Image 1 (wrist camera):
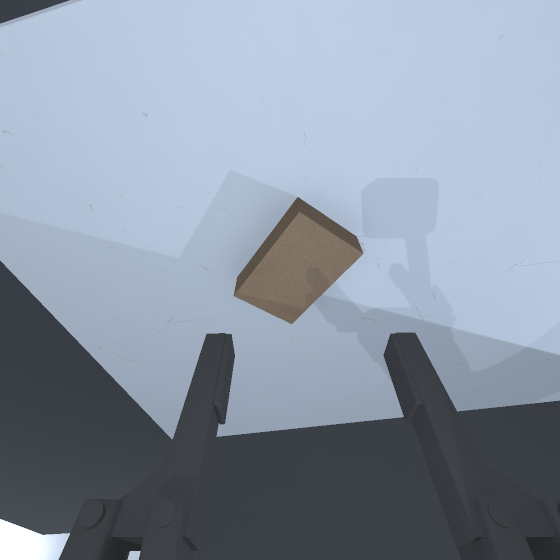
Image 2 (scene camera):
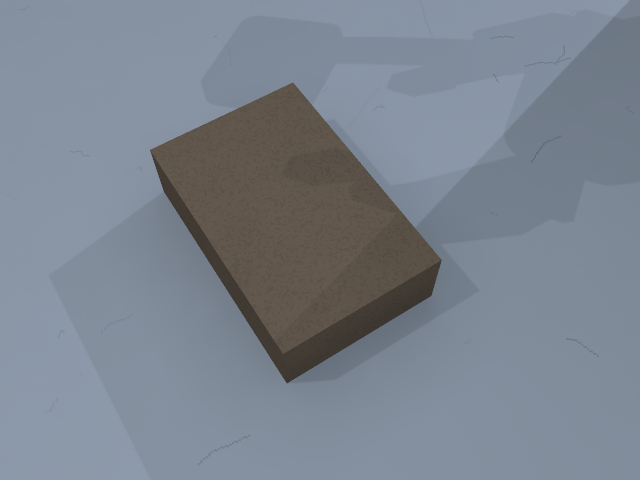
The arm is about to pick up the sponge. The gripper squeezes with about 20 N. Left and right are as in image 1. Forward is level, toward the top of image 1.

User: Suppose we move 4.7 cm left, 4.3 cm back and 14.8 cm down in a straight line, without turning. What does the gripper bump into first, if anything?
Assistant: The sponge
